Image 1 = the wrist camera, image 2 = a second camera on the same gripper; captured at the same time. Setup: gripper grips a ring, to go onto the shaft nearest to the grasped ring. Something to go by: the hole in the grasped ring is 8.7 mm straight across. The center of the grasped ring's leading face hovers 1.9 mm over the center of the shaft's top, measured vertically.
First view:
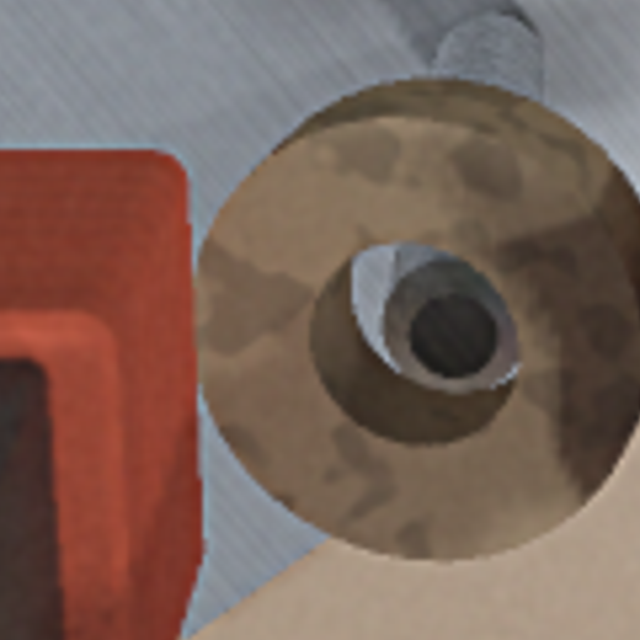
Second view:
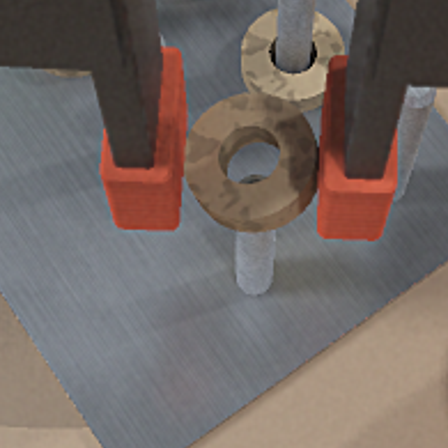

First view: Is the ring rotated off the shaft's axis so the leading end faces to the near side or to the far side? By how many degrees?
near side, 2 deg
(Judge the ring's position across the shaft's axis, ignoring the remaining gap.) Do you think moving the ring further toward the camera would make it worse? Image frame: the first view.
Yes
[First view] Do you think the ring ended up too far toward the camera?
Yes
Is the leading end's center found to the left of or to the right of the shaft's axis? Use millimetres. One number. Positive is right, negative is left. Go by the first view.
-0.4
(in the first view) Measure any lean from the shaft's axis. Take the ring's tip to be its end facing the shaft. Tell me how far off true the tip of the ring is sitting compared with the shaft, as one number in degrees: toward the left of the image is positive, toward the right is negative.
-11°
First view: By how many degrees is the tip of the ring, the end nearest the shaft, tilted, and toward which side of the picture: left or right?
11° to the right
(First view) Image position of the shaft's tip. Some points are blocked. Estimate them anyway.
x=453, y=336
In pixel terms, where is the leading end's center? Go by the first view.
x=451, y=294
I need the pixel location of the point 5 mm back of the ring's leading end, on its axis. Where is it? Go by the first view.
x=421, y=335
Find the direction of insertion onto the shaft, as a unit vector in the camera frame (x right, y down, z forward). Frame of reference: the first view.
[0.01, -0.38, 0.92]
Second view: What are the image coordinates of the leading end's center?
x=257, y=170
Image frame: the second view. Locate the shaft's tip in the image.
x=256, y=192
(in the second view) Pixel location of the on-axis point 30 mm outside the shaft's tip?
x=257, y=108
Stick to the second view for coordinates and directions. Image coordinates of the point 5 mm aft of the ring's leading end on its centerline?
x=250, y=158
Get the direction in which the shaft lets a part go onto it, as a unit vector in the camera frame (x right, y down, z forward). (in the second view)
[-0.03, 0.39, 0.92]
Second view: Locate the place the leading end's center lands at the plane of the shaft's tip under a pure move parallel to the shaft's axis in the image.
x=257, y=175
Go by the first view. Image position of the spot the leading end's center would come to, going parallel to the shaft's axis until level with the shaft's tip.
x=453, y=280
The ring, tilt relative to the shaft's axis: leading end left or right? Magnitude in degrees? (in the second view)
right, 11 deg
